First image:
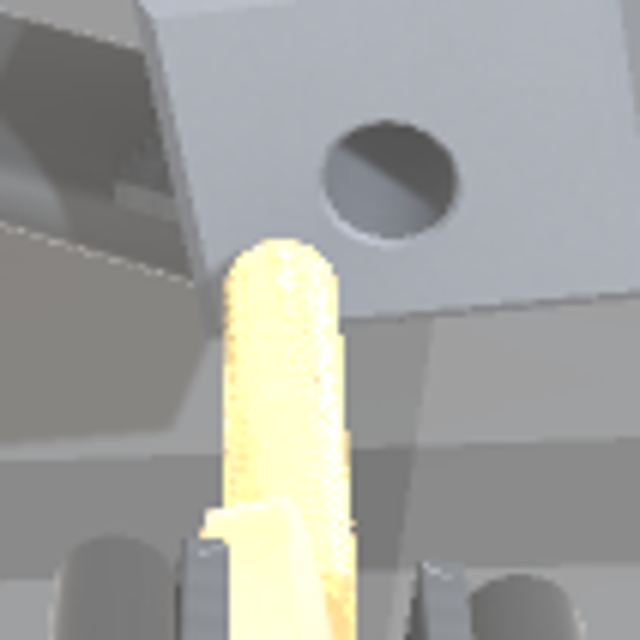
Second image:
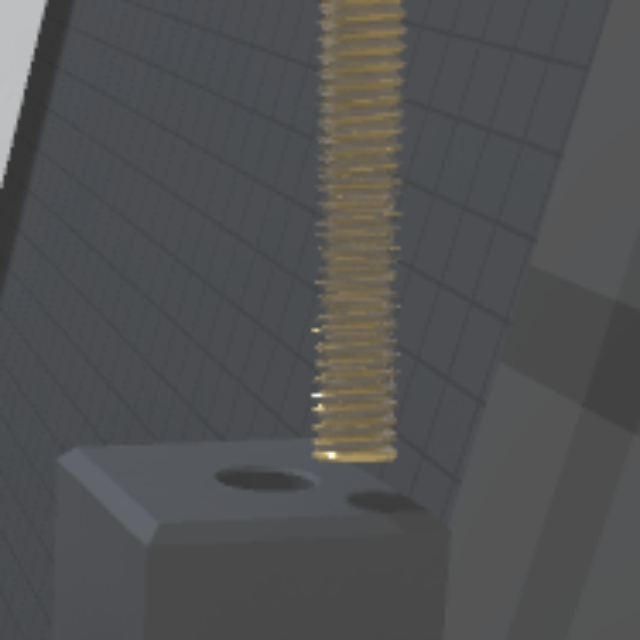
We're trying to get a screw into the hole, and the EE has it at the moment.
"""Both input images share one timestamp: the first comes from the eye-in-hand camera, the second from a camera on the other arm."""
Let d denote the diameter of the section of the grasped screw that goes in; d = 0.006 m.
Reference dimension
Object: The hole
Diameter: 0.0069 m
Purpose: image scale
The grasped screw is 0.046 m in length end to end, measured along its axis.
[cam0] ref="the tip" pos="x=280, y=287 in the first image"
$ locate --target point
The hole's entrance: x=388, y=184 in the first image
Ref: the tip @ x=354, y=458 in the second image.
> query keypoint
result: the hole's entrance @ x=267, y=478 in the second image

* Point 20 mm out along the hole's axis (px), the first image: x=349, y=377
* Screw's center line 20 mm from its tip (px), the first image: x=286, y=485
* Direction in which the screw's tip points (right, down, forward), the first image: [0.08, -0.49, 0.87]
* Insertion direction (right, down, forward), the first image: [0.21, -0.50, 0.84]
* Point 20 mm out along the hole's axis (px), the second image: x=280, y=194
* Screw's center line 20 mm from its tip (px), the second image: x=359, y=161
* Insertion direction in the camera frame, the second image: [-0.02, 0.96, 0.28]
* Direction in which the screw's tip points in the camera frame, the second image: [0.00, 0.99, 0.15]
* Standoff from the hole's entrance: 2.8 mm
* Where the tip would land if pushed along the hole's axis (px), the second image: x=352, y=497
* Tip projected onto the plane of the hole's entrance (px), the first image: x=287, y=262
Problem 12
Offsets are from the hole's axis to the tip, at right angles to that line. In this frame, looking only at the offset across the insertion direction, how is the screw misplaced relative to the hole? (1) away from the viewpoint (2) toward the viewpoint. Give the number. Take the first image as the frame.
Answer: 1
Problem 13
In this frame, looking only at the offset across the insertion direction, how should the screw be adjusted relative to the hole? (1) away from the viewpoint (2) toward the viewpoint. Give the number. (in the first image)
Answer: 2
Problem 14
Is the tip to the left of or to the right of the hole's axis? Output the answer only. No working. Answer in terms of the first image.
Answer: Left
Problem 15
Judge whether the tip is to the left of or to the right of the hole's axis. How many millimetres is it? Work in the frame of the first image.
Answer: 4.3 mm left
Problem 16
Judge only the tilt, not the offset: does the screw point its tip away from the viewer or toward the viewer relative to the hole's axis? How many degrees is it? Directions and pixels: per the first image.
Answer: 2.2 degrees away
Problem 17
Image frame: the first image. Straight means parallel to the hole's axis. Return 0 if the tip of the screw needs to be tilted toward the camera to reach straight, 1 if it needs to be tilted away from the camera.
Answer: 0
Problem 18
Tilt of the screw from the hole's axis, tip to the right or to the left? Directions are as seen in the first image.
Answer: Left
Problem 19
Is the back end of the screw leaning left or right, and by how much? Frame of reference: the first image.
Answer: Right, 7.4°
